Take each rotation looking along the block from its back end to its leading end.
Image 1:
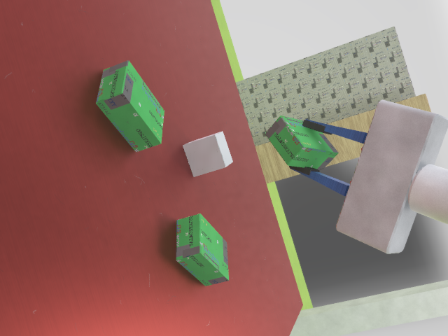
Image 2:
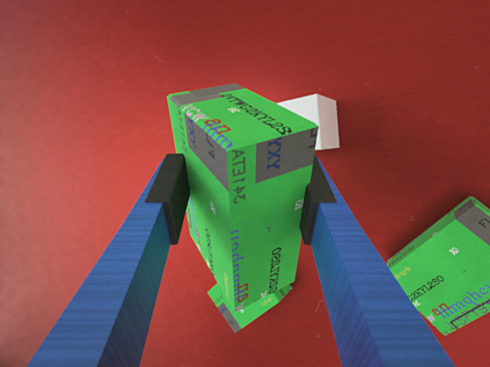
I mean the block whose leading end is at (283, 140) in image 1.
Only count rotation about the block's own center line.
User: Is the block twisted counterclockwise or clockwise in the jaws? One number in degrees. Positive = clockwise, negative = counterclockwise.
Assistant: -29

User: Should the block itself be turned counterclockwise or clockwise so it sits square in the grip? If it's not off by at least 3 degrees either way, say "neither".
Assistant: clockwise
